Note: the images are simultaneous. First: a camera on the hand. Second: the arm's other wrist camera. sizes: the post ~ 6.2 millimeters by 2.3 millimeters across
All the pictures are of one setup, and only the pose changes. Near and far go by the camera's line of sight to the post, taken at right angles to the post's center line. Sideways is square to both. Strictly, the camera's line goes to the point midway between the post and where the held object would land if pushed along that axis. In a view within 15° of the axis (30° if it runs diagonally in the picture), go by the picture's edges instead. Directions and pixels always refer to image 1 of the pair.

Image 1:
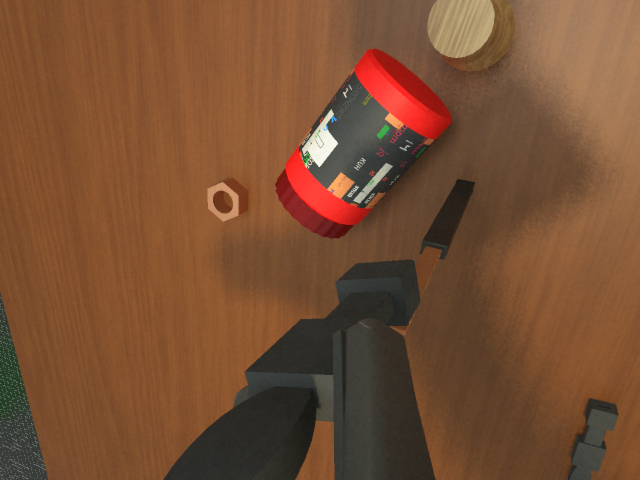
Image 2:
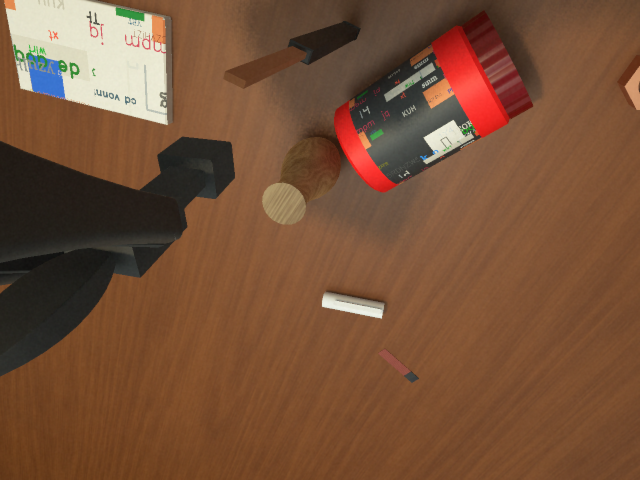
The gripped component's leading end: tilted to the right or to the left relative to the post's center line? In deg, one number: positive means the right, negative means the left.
3
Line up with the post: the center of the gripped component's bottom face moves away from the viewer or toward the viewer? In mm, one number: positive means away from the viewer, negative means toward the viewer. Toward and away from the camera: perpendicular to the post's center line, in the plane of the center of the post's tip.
18.1
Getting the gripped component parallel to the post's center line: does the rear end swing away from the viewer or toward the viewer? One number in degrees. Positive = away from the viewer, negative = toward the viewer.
4
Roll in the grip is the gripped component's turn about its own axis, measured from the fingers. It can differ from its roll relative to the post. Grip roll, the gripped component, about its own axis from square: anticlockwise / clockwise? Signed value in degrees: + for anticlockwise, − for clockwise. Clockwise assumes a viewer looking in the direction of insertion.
-27
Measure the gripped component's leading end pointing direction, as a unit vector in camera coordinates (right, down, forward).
[0.39, -0.29, 0.87]

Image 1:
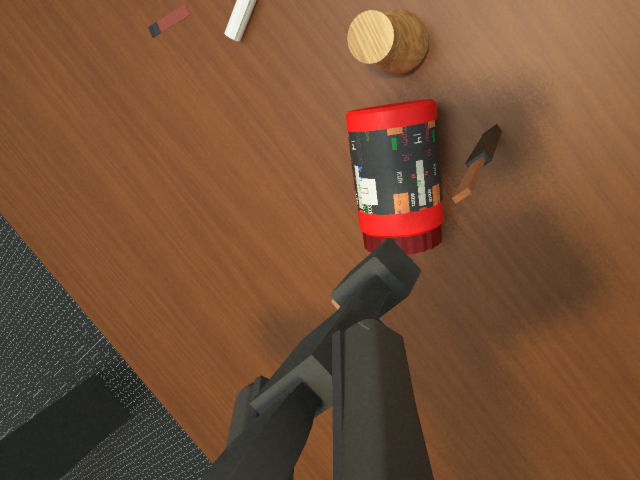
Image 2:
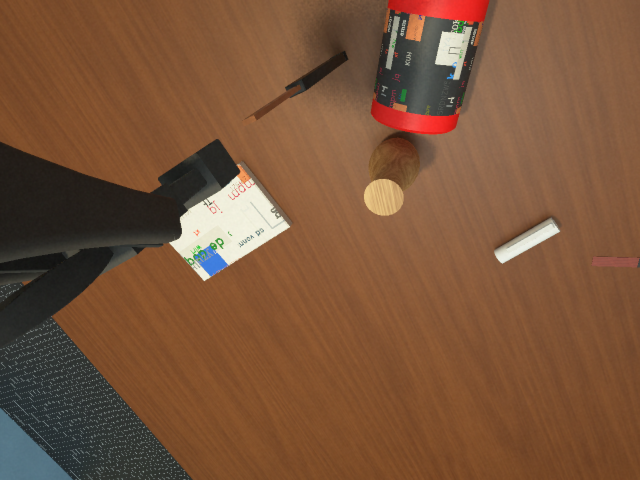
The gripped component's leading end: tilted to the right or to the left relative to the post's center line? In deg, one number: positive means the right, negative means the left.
0
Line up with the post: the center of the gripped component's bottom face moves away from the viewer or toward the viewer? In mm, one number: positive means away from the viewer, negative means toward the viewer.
-9.4
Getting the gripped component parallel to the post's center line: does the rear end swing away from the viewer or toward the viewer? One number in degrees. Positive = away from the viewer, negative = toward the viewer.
0
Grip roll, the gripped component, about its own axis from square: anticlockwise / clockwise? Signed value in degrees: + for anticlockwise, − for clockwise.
7
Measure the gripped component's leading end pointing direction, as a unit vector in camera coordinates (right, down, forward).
[0.37, -0.35, 0.86]

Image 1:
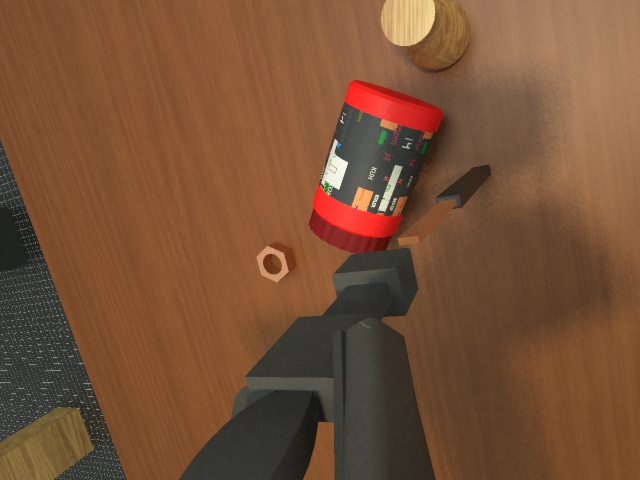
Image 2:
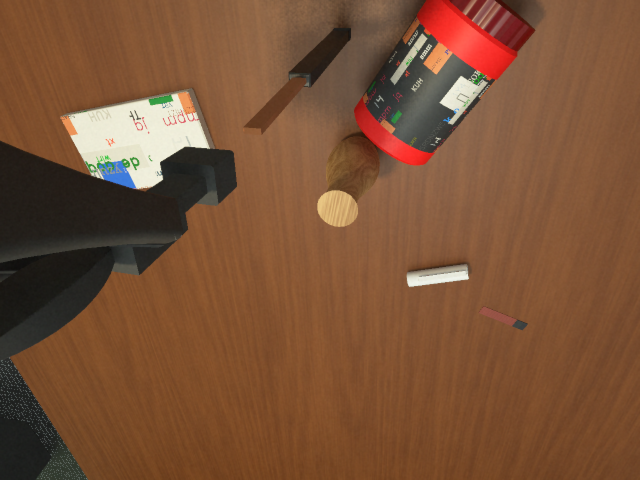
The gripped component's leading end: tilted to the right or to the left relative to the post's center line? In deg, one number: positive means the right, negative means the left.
-3
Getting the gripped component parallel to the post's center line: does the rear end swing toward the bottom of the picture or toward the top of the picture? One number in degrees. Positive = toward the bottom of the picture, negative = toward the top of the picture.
-4
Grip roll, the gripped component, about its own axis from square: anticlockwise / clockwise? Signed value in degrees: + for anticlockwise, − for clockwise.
-26
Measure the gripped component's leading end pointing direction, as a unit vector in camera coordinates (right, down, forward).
[0.37, -0.35, 0.86]
